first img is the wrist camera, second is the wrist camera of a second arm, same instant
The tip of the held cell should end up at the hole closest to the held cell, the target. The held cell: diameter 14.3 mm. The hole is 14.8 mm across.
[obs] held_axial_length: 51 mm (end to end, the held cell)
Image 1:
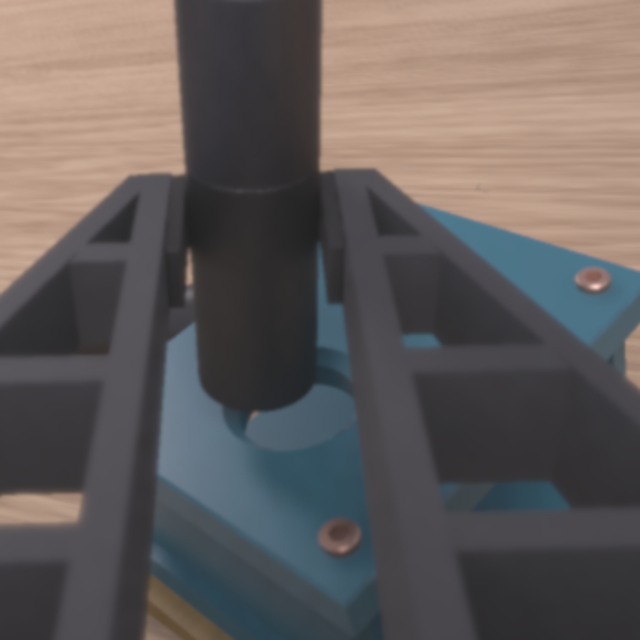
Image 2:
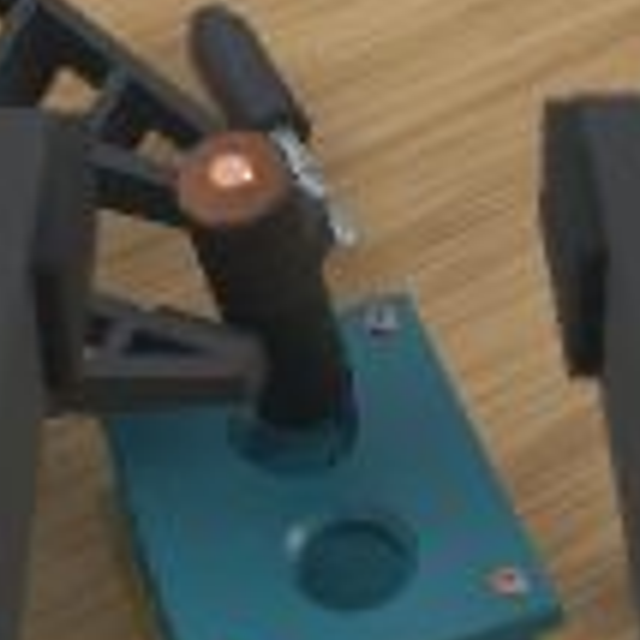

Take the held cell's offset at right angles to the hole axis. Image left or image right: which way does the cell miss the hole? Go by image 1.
Image left
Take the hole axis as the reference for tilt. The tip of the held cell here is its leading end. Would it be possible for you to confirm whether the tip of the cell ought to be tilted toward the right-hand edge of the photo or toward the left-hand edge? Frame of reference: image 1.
It ought to be tilted toward the right-hand edge.
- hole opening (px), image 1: (294, 395)
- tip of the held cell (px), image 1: (257, 374)
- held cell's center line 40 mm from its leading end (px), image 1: (249, 66)
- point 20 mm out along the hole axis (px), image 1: (259, 264)
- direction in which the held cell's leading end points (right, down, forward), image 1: [0.02, 0.85, 0.53]
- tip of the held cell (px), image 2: (302, 386)
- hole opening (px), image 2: (293, 426)
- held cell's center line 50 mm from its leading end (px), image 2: (231, 176)
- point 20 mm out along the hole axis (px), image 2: (280, 329)
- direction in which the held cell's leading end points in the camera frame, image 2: [0.16, 0.56, 0.81]
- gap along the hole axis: 4 mm
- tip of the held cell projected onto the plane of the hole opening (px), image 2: (304, 407)
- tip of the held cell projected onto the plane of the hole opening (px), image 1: (265, 400)
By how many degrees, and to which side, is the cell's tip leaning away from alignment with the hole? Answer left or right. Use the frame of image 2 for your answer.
6 degrees, right
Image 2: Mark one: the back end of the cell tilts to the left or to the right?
left
